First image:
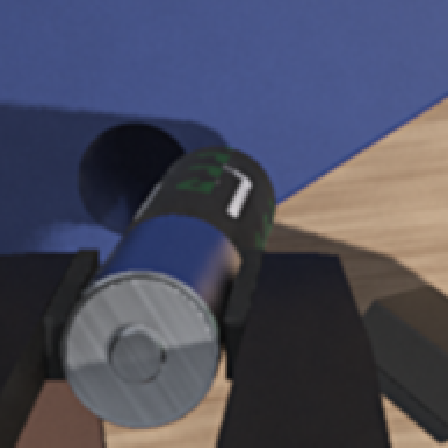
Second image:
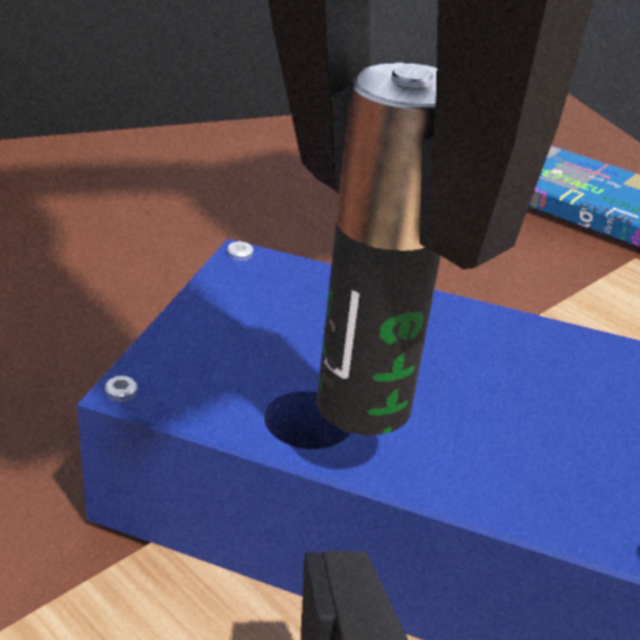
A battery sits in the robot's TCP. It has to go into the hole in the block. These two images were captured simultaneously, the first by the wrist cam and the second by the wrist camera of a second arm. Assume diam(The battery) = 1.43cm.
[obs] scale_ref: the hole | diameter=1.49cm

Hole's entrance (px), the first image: [135, 180]
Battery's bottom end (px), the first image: [217, 203]
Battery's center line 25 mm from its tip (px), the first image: [184, 266]
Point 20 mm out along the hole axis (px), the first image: [102, 223]
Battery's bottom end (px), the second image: [363, 406]
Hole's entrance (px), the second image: [308, 419]
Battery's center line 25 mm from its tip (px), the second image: [384, 263]
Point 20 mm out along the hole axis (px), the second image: [318, 320]
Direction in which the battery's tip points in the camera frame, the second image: [-0.03, 0.79, 0.61]
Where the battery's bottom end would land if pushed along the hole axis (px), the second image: [355, 461]
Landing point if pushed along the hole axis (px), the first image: [230, 180]

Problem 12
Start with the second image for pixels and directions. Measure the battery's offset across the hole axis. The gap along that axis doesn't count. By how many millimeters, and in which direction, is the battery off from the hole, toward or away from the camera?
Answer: 9 mm toward the camera

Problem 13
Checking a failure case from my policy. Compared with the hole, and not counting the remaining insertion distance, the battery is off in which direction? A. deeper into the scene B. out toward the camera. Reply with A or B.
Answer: B

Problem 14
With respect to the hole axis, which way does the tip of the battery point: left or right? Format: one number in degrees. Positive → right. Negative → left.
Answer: 0
